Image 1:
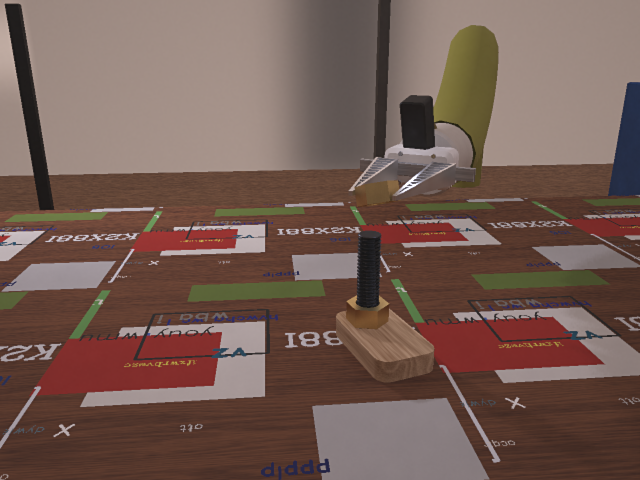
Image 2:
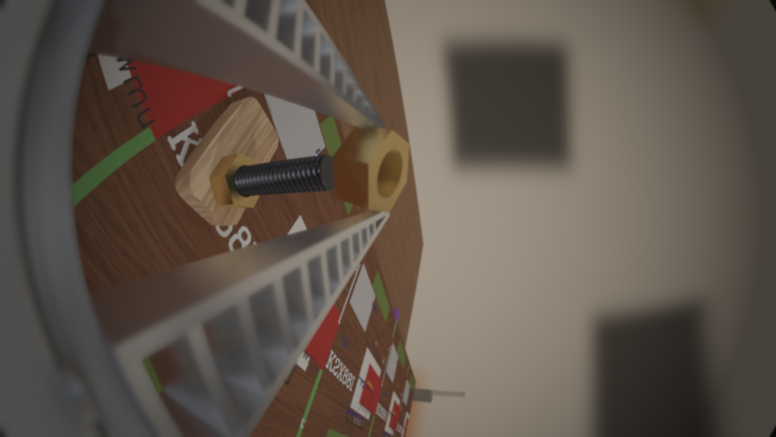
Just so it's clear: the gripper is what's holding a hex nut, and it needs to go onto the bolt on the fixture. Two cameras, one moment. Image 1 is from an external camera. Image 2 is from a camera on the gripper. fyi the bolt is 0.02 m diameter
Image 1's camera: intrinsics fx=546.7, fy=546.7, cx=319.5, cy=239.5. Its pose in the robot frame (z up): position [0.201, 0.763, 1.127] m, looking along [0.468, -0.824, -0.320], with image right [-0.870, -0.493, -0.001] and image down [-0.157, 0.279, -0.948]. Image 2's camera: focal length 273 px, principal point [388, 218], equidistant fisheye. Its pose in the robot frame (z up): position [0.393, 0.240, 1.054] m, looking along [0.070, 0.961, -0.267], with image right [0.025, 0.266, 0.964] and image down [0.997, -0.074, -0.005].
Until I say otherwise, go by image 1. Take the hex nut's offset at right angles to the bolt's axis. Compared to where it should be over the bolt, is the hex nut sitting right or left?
right
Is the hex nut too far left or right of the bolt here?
right
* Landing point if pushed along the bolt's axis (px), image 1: [378, 228]
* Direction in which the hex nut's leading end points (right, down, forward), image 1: [0.15, 0.99, 0.01]
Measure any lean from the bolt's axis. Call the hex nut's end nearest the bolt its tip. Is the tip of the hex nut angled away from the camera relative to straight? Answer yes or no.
no
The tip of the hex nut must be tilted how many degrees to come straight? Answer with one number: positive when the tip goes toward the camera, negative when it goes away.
-17°
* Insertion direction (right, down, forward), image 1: [0.00, 0.95, 0.32]
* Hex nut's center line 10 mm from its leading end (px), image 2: [376, 170]
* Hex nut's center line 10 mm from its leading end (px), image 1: [377, 192]
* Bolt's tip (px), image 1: [369, 233]
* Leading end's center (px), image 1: [378, 203]
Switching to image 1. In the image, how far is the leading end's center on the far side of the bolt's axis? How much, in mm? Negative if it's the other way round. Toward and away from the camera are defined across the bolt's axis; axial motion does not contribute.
15.1
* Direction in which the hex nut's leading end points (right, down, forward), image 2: [-0.86, -0.29, 0.42]
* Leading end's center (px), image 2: [357, 165]
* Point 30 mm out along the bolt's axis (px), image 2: [385, 168]
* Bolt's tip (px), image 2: [330, 172]
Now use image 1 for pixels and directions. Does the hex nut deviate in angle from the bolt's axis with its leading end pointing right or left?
Right
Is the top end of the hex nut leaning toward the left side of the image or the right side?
Left side
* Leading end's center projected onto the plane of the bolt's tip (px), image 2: [314, 169]
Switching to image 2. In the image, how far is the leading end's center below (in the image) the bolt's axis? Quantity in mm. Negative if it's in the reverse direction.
-2.2
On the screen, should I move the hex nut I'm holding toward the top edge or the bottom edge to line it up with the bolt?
bottom
